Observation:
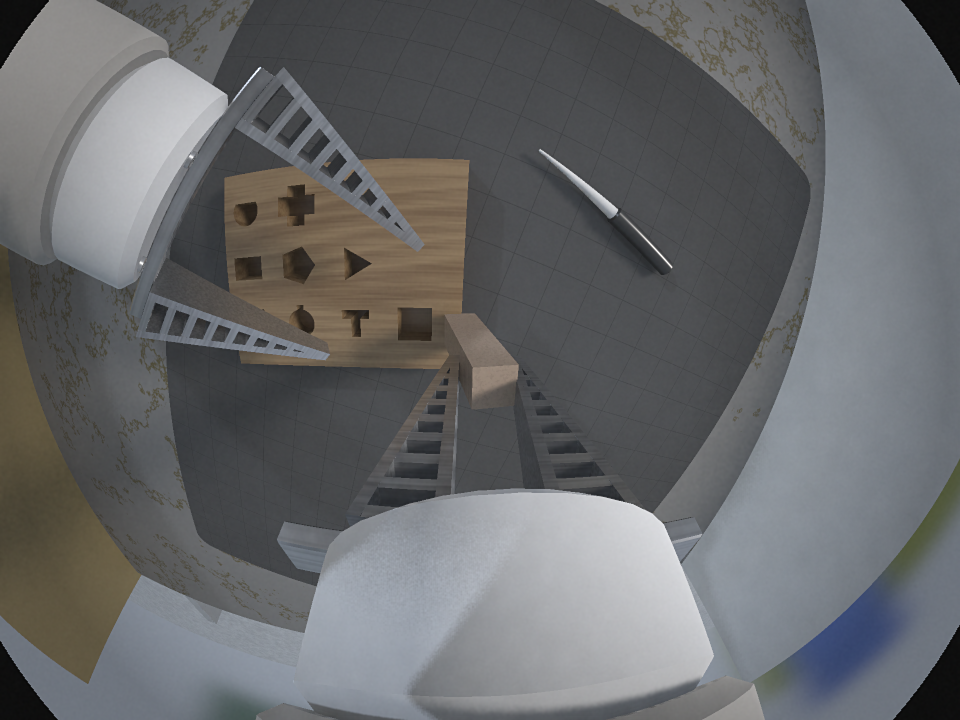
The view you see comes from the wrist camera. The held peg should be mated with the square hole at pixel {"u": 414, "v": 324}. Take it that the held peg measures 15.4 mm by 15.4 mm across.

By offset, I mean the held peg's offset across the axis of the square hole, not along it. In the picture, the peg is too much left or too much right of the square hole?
Too much right
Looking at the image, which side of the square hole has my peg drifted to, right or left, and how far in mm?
Right, 22.8 mm
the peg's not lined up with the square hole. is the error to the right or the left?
to the right
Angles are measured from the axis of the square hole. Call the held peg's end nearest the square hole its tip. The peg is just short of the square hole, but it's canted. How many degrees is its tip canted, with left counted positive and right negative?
+8.1°
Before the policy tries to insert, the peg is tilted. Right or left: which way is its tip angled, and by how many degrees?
Left, 8.1 degrees
